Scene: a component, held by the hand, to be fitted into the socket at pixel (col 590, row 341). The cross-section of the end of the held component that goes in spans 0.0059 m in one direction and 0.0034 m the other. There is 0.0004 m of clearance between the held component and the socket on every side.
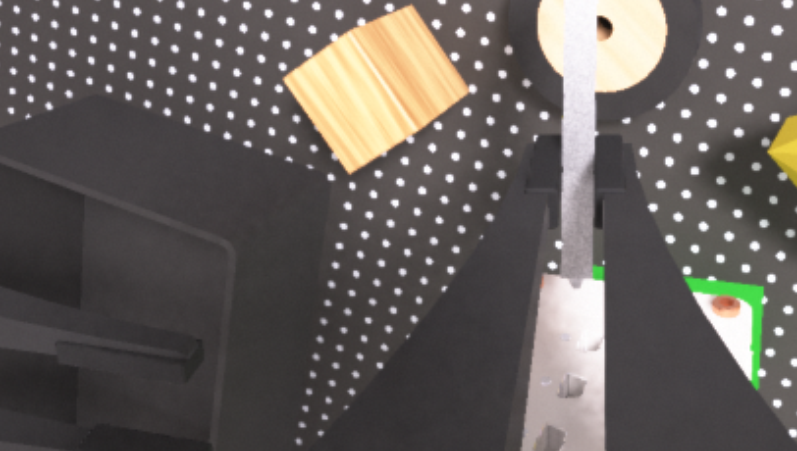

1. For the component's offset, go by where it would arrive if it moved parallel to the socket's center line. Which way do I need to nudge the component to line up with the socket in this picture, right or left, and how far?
Right, 2.7 mm
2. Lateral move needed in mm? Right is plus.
2.7 mm
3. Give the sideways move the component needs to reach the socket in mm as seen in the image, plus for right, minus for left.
+2.7 mm
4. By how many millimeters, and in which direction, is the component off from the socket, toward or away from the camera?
5.8 mm away from the camera
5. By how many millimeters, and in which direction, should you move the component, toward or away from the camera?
5.8 mm toward the camera
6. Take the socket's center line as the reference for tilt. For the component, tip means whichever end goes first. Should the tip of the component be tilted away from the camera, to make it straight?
Yes
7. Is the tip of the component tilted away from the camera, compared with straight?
No
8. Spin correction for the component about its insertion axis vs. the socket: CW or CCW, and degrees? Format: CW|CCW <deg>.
CW 13
